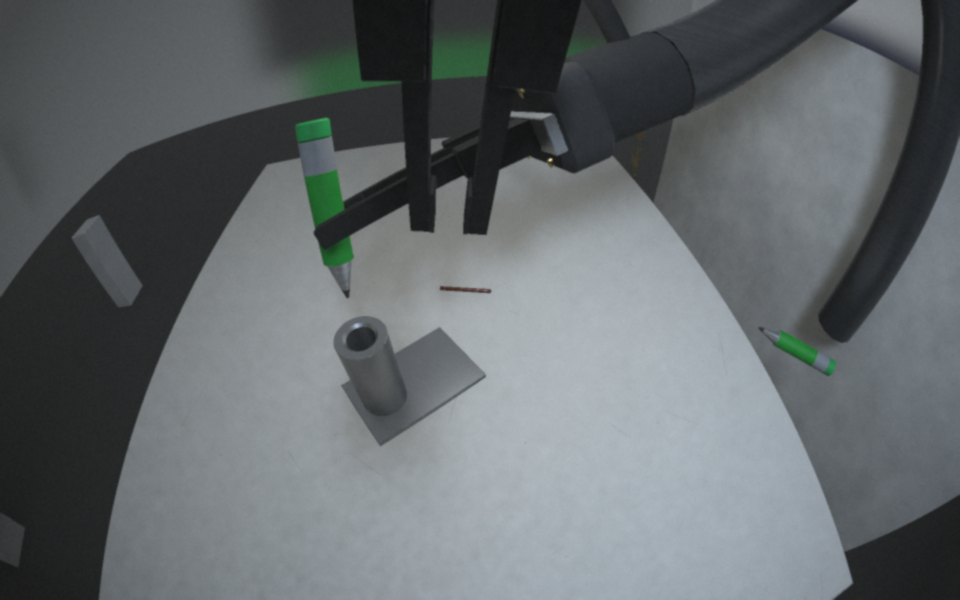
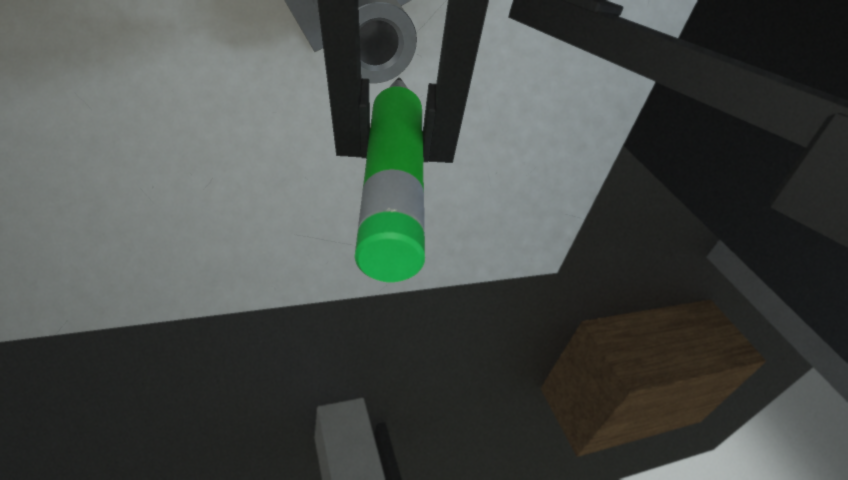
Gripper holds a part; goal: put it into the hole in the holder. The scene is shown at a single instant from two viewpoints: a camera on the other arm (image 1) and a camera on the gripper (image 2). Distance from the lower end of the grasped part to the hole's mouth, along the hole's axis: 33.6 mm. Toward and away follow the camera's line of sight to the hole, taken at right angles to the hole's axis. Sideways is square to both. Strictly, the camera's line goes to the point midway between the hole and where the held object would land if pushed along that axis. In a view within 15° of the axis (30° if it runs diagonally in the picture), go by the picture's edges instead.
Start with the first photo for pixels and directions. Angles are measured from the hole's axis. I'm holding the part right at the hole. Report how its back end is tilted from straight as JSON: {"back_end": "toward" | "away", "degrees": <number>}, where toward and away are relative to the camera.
{"back_end": "away", "degrees": 17}

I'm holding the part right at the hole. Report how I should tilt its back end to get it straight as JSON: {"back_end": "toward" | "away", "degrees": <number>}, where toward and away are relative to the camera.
{"back_end": "toward", "degrees": 17}

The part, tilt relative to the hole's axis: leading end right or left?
left

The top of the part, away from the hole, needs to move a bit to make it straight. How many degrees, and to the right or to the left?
5° to the left
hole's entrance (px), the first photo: (360, 336)
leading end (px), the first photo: (347, 297)
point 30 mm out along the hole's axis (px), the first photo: (347, 303)
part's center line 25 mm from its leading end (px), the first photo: (337, 255)
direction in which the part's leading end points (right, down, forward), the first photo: [0.08, 0.88, 0.47]
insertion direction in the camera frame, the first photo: [0.03, 0.70, 0.71]
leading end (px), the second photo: (399, 79)
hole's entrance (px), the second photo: (377, 45)
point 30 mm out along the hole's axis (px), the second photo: (397, 78)
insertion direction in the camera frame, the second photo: [-0.32, -0.68, 0.66]
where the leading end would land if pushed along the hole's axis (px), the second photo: (376, 42)
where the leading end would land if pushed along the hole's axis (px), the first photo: (362, 335)

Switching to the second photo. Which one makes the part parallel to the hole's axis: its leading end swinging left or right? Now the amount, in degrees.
15° left

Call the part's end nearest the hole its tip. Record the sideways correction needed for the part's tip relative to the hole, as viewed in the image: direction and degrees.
Left, 15°

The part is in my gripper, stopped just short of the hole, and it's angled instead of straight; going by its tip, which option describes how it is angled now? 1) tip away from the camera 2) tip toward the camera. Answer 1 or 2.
1

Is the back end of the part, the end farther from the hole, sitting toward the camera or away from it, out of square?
Toward the camera
